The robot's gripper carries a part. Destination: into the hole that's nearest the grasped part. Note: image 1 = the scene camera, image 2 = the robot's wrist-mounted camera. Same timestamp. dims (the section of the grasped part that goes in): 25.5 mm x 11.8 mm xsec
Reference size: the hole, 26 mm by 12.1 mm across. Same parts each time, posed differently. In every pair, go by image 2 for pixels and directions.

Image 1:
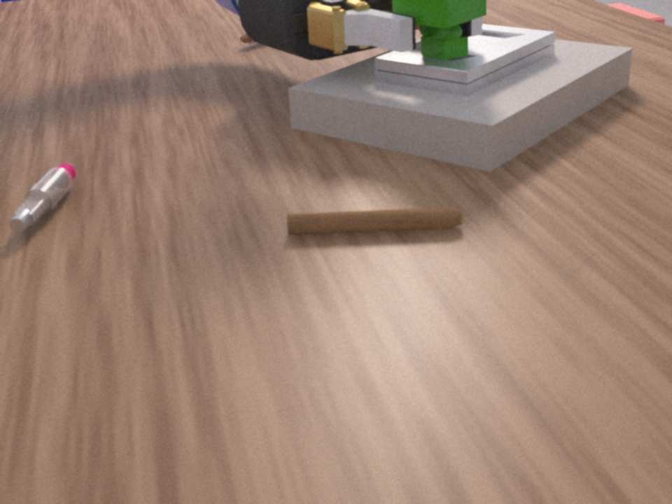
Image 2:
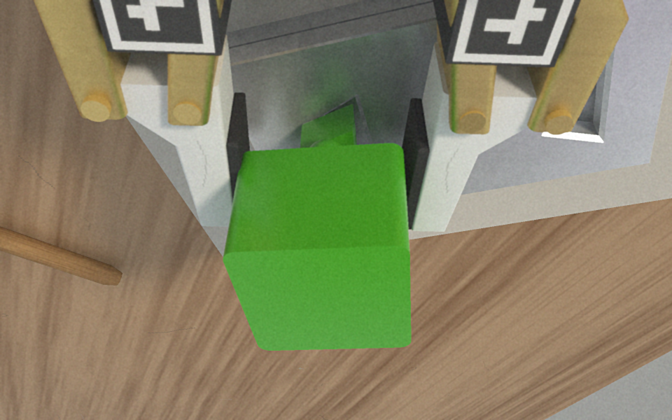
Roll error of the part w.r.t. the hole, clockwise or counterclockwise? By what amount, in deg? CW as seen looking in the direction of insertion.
9 degrees clockwise
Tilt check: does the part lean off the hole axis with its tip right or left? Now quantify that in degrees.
2 degrees right
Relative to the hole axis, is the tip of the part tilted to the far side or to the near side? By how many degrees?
1 degree to the far side
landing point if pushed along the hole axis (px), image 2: [332, 144]
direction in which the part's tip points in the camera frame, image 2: [0.03, -0.76, 0.65]

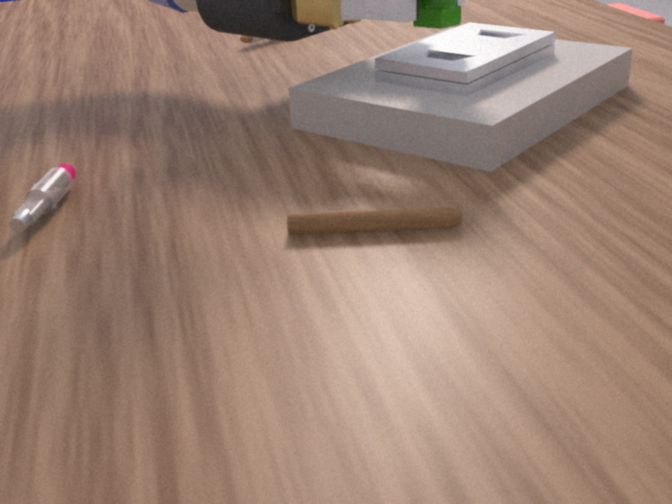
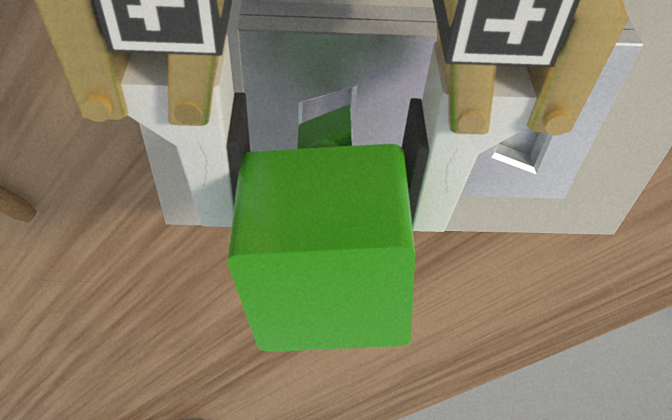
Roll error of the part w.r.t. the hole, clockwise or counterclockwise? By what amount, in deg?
7 degrees counterclockwise
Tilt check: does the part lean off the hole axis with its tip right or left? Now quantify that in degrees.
0 degrees
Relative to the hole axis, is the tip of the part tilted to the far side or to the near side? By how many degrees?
0 degrees
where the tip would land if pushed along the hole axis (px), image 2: [327, 105]
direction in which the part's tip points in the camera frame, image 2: [-0.01, -0.77, 0.64]

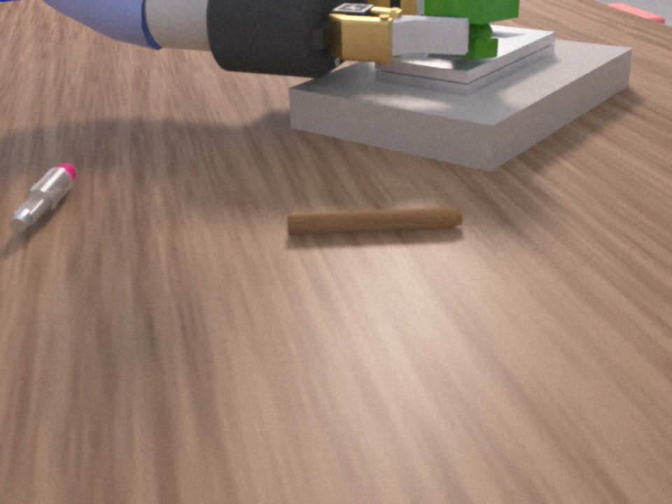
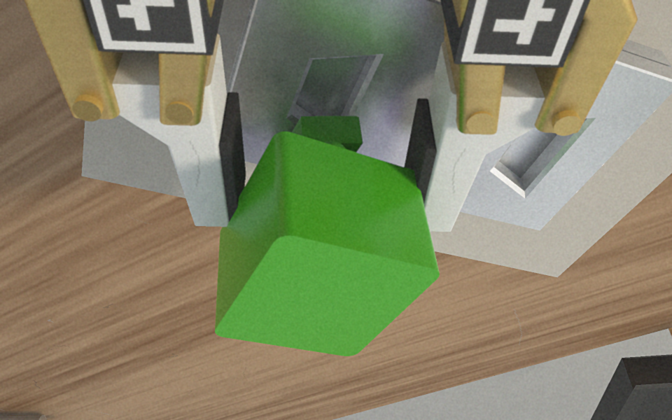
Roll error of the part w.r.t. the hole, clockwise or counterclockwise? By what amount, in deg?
7 degrees clockwise
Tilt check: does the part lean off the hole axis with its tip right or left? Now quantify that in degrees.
4 degrees left
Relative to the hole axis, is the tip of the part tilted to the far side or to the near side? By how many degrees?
1 degree to the near side
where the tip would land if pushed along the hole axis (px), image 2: [310, 141]
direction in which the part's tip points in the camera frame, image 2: [-0.08, -0.77, 0.64]

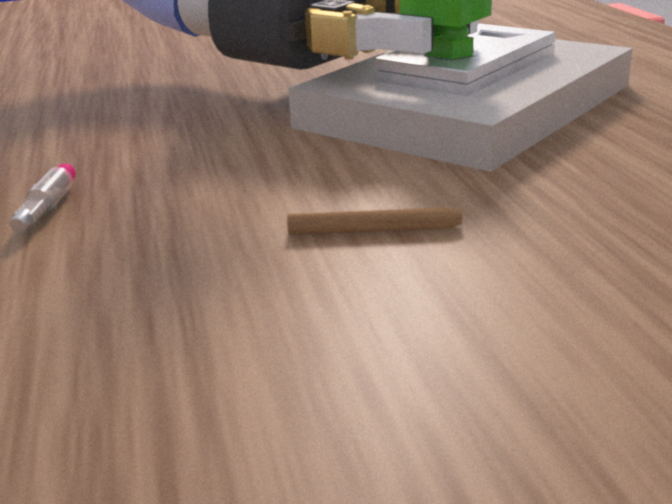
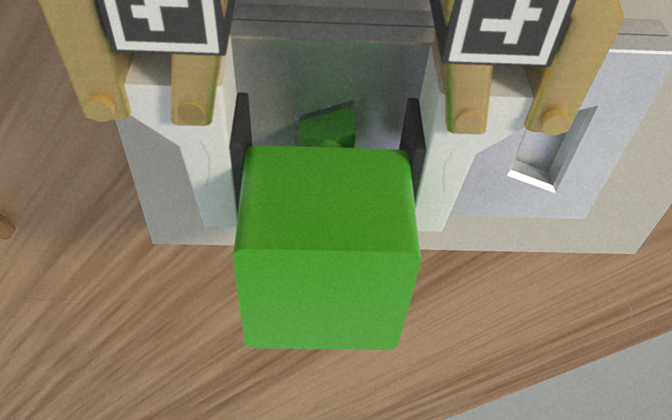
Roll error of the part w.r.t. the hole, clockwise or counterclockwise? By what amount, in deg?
0 degrees
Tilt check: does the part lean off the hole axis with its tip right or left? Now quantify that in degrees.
0 degrees
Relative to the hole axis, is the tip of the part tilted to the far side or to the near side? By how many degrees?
0 degrees
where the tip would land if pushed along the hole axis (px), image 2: [324, 145]
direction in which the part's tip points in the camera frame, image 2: [-0.01, -0.77, 0.64]

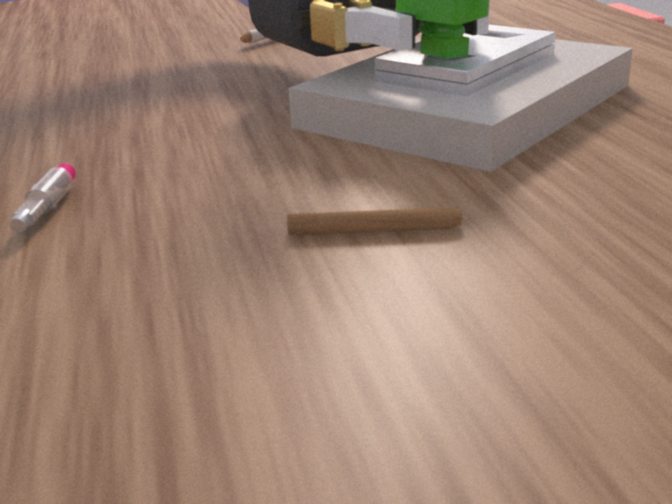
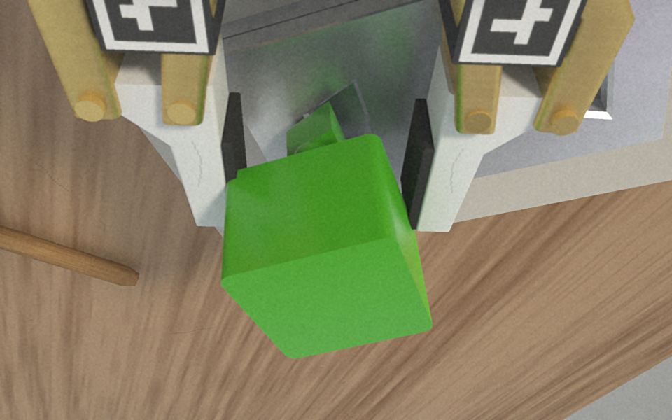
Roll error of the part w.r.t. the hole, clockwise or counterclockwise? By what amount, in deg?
0 degrees
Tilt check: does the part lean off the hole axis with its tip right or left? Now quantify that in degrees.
3 degrees left
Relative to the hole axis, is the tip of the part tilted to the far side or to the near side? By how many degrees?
1 degree to the near side
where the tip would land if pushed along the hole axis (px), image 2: [322, 139]
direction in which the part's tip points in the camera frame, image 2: [-0.07, -0.78, 0.63]

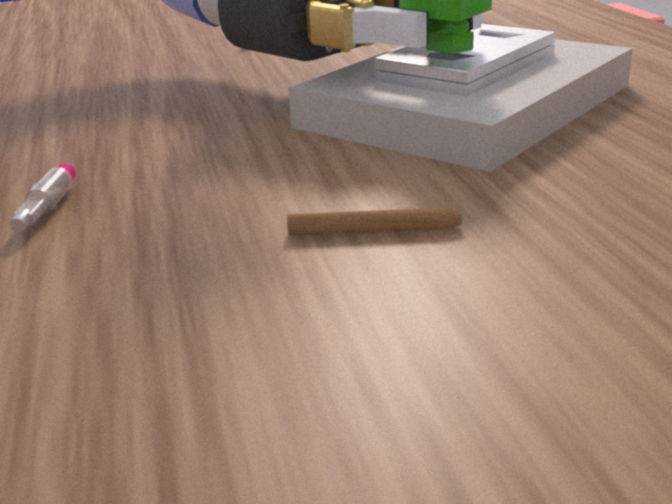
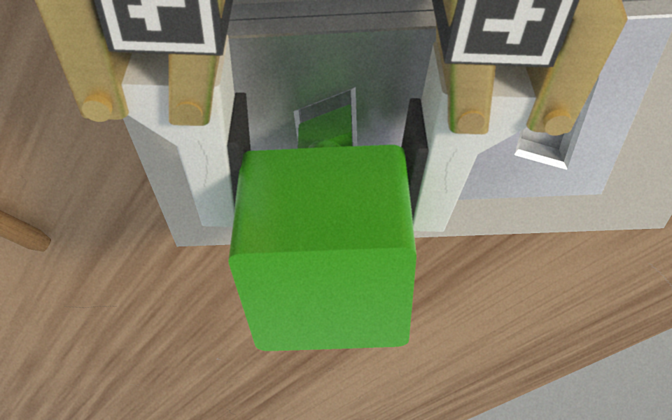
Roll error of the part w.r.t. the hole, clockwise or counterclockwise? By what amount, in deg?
0 degrees
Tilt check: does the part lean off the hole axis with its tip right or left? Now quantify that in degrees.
0 degrees
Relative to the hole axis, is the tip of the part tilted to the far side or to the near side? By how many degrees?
0 degrees
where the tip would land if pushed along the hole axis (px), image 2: [327, 137]
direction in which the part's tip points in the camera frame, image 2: [-0.01, -0.77, 0.64]
